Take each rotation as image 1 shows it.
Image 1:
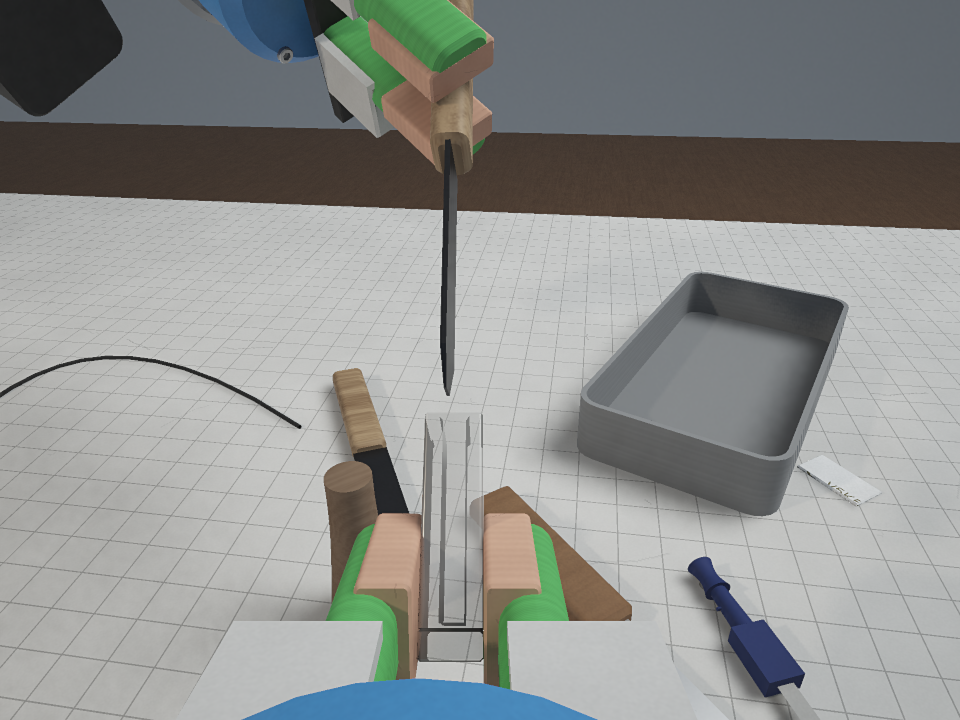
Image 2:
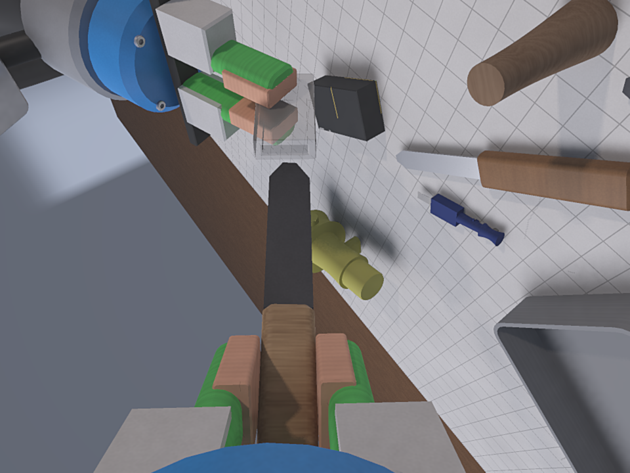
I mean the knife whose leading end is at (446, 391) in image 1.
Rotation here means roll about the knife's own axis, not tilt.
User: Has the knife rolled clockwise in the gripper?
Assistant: No
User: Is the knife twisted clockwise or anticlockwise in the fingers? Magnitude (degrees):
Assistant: 5° anticlockwise
